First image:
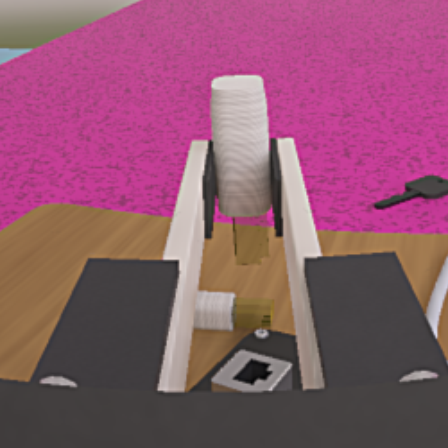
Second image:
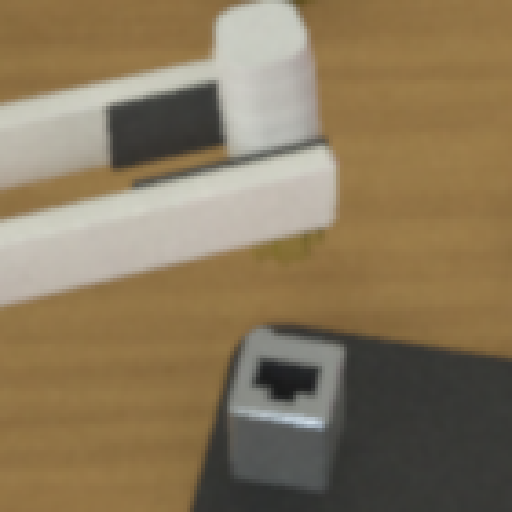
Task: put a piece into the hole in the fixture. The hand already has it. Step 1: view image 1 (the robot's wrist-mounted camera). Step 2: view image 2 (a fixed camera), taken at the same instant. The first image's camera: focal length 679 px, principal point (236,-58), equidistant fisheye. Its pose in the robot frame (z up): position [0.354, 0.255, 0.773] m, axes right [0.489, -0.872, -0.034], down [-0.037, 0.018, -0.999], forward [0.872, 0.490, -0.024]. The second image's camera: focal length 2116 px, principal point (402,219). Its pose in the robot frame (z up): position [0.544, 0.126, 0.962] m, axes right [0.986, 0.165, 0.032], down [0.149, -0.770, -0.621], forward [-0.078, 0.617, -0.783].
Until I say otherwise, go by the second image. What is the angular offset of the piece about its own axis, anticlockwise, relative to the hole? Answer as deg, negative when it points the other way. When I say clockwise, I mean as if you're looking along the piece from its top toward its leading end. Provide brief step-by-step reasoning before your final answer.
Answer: Across its leading end, its midline runs from (251,248) to (317,229)
Matched to the hole, that would run from (250,234) to (319,242)
So it's rolled about 29° anticlockwise
Answer: 29

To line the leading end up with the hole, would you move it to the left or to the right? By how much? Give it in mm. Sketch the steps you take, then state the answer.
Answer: Leading end at (284,238), hole at (286,376)
Gap along the axis ≈ 40.6 mm
Pushed straight in, it lands at (287,377)
Its miss has a component of 0.3 px to the right
Scale that way ≈ 5.56 px/mm
Offset = 0.3 / 5.56 = 0.1 mm
Answer: Left, 0.1 mm

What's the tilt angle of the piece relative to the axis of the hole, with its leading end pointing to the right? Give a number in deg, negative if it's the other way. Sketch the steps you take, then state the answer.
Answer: Leading end at (284,238)
30 mm back along its center line: (270,118)
If it were straight, that would be at (282,119)
The difference has a component of 11.4 px to the left
At about 6.5 px/mm, that's 11.4 / 6.5 = 1.8 mm
Its top leans asin(1.8 / 30) = 3° that way, so its leading end points to the right
Answer: 3

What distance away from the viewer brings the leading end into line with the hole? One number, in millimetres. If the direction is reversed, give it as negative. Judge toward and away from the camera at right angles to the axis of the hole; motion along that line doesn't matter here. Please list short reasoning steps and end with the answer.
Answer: The second image: leading end at (284,238), hole at (286,376)
The first image: leading end at (248,254), hole at (252,371)
Let g be the gap along the axis, d the offset away from the second image's camera, and s the offset to the right in the second image
s ≈ 0.1 mm
In the second image it looks 22.7 mm out along the axis: 0.56 g + 0.83 d = 22.7
In the first image it looks 32.2 mm out along the axis: 0.79 g + 0.18 d + 0.58 s = 32.2
Solving: g = 40.7 mm, d = -0.1 mm
Answer: 0.1

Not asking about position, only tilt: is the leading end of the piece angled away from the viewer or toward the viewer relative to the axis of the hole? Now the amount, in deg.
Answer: Toward, 1 degree
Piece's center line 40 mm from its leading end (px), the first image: (239,116)
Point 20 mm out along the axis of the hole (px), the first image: (250,317)
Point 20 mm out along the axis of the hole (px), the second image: (285,311)
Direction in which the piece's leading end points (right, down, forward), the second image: [0.03, 0.63, 0.78]
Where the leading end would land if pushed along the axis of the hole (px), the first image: (252,371)

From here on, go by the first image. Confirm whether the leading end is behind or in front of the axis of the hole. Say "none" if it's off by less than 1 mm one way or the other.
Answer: none

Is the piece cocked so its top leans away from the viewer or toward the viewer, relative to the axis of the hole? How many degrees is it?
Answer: Toward, 3 degrees

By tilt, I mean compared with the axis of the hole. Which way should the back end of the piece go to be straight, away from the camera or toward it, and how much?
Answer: Away from the camera, 3 degrees.
